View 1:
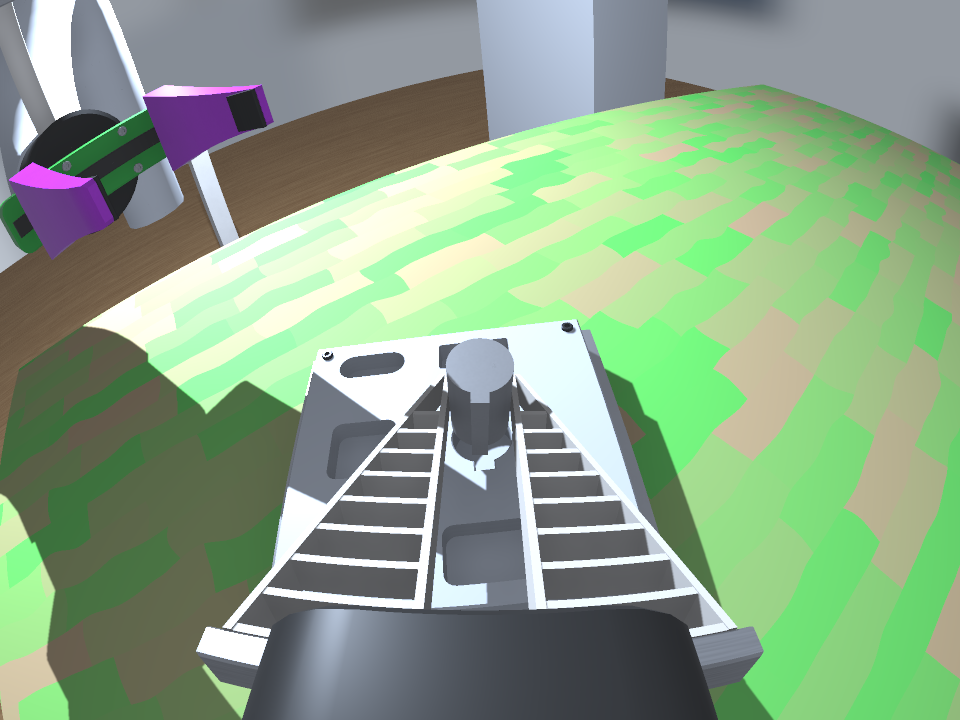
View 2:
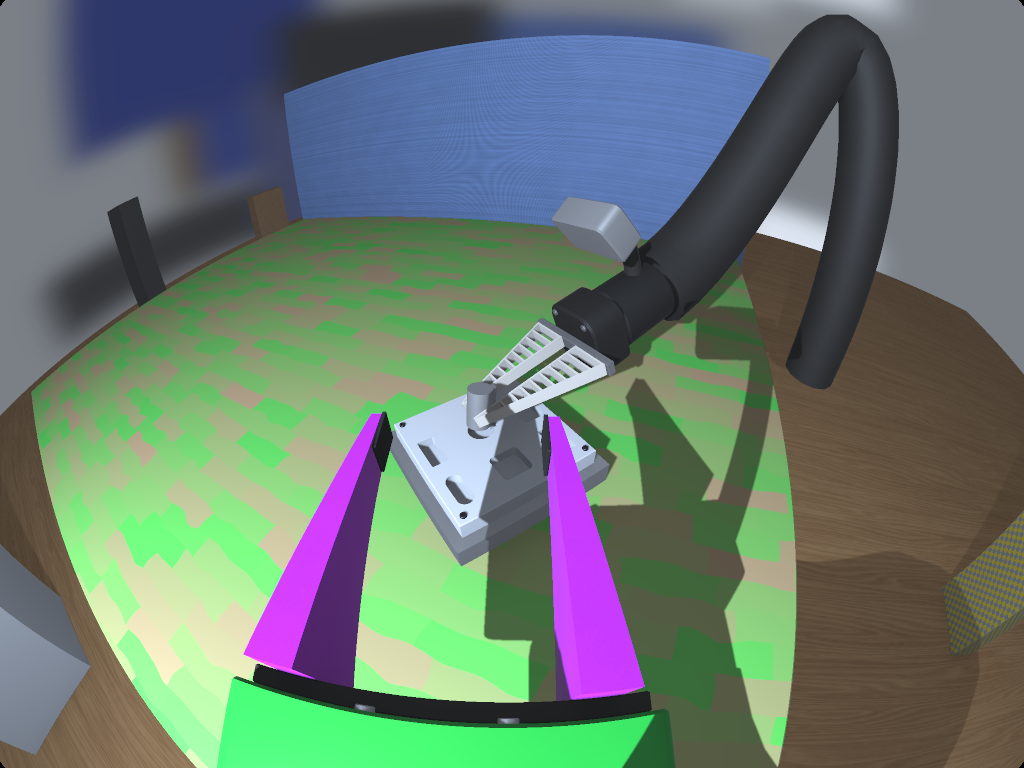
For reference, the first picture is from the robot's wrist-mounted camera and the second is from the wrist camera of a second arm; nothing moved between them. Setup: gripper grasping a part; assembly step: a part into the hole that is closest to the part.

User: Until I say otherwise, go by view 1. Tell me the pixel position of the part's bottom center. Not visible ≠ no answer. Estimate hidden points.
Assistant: [479, 420]
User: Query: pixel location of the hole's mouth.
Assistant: [482, 436]
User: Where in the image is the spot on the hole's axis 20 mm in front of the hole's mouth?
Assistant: [476, 394]
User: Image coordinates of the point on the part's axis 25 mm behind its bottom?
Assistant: [479, 373]
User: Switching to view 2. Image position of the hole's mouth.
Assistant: [480, 429]
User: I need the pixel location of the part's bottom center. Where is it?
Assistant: [478, 423]
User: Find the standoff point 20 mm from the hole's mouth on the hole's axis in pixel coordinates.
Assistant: [478, 408]
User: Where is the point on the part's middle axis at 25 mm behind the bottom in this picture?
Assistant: [479, 393]
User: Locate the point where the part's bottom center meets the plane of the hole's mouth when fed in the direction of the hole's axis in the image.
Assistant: [479, 430]
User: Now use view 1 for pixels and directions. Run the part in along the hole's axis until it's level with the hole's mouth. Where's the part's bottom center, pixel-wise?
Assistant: [481, 433]
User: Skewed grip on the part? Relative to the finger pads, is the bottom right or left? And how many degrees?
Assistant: 0.0 deg
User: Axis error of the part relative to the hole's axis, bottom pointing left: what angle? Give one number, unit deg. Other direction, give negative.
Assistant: 3.9
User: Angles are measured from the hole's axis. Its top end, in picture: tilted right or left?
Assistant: right
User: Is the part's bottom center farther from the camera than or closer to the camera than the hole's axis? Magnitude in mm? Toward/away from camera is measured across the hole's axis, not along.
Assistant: farther, 1.3 mm
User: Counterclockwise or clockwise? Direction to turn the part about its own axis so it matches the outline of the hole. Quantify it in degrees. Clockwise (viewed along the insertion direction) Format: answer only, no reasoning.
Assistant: counterclockwise, 4.7 deg
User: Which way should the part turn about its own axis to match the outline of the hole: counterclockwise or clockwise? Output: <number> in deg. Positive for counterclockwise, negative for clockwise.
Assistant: 4.7
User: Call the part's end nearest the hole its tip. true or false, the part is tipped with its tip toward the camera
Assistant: false
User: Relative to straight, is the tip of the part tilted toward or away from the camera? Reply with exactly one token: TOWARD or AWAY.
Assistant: AWAY
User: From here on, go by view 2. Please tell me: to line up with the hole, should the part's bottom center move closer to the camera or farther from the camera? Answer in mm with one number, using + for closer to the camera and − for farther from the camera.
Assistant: -0.6
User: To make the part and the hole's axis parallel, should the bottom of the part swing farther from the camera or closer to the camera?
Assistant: farther
